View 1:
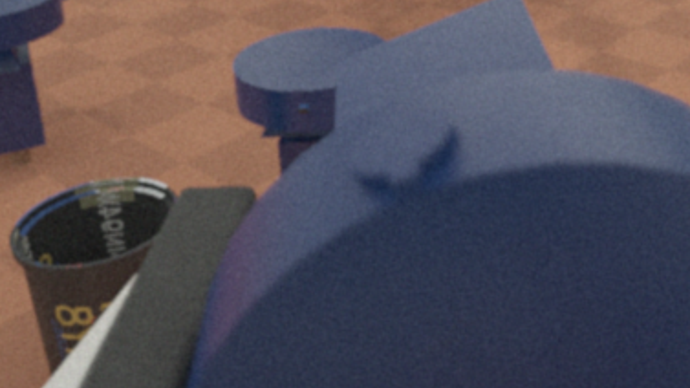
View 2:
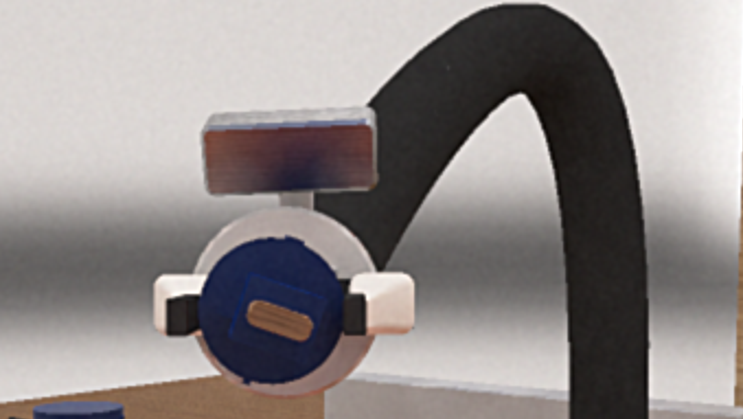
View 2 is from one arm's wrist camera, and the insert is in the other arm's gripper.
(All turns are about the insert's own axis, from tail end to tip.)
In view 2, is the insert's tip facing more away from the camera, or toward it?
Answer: toward

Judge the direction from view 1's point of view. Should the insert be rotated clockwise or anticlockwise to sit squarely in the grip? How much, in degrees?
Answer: clockwise, 19°
